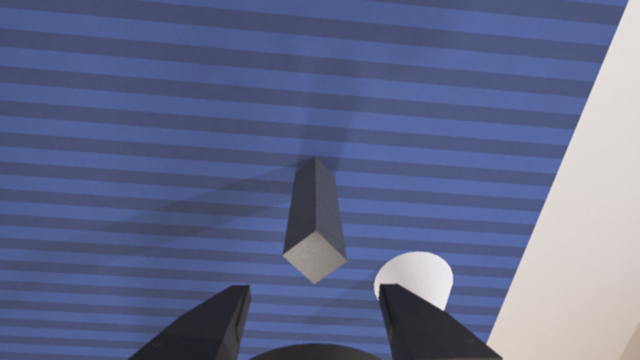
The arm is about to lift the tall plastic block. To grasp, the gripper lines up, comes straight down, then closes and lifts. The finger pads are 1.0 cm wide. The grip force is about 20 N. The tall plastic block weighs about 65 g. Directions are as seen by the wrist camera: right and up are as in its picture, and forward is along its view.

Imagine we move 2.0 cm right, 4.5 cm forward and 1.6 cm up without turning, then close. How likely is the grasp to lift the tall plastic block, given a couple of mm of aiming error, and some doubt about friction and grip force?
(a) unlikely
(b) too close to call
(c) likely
a

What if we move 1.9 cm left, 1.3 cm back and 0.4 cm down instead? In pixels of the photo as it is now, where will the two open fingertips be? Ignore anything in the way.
(201, 311) and (341, 310)

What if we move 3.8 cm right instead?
(329, 292) and (456, 290)

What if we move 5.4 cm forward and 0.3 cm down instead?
(269, 267) and (363, 266)

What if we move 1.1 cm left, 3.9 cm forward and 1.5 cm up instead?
(246, 244) and (348, 243)
